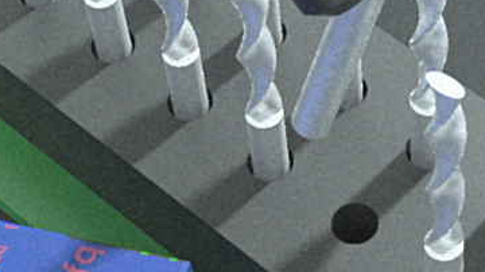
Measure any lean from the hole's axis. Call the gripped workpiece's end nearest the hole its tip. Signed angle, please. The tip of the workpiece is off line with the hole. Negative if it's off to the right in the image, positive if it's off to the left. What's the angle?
17°
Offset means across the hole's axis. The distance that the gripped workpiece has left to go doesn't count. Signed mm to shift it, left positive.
-4.2 mm
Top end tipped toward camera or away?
away
